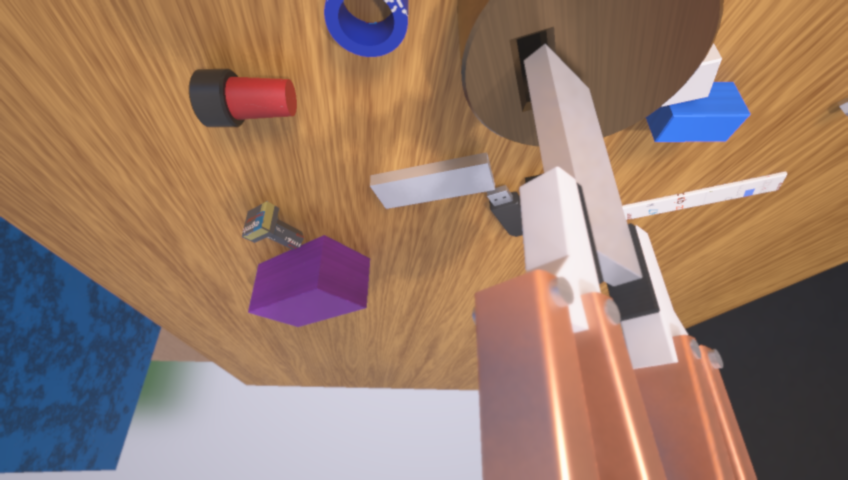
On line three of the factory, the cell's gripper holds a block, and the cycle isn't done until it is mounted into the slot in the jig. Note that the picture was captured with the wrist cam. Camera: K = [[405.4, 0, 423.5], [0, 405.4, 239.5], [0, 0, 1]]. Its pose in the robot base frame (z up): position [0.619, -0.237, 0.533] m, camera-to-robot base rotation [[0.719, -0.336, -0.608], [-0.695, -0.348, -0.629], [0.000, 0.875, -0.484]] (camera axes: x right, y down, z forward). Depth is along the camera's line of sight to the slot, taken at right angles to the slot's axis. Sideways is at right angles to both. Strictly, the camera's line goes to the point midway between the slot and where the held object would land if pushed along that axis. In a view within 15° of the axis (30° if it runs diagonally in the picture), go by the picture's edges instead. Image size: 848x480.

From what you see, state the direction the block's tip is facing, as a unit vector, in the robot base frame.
[0.00, 0.00, -1.00]
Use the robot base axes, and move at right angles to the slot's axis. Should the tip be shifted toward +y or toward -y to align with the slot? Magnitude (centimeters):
0.28 cm +y
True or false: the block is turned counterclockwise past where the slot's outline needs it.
True
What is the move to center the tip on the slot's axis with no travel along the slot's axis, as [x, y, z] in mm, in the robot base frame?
[-5.5, 2.8, 0.0]
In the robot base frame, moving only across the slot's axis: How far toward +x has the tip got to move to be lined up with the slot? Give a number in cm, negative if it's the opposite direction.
-0.55
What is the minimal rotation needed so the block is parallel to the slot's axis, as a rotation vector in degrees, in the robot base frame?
[0, 0, 0]
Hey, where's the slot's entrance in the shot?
(536, 73)
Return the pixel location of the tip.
(557, 74)
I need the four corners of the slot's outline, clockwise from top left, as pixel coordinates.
(516, 43), (547, 34), (553, 100), (527, 106)
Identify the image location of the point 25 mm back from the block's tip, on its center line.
(571, 133)
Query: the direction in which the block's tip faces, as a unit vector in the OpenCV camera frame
[0.00, -0.88, 0.48]
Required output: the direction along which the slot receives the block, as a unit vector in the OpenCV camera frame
[0.00, -0.88, 0.48]
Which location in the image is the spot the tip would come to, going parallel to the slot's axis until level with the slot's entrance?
(556, 68)
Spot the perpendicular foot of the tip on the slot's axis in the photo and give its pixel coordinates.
(537, 79)
